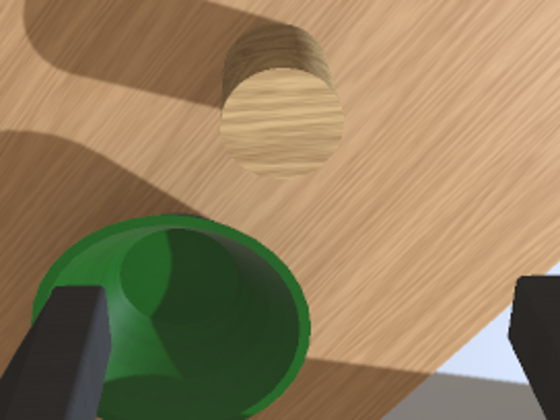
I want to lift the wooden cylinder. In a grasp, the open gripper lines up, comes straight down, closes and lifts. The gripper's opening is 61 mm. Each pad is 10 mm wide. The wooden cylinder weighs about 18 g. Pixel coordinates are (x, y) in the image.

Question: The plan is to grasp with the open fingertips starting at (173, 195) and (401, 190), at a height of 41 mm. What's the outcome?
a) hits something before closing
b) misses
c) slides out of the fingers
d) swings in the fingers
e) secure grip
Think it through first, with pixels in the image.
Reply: Way in: clear.
Between the pads: nothing. They close 5 mm short of it.
Answer: b
